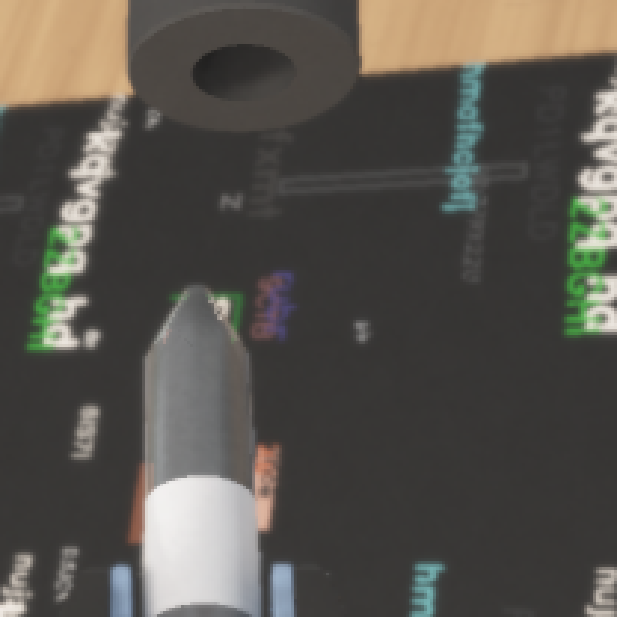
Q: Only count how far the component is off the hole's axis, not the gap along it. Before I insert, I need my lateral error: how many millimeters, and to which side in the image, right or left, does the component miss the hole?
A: 5 mm, left
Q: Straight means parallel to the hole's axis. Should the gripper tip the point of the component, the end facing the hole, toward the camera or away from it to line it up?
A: Toward the camera
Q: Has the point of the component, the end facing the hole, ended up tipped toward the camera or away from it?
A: Away from it
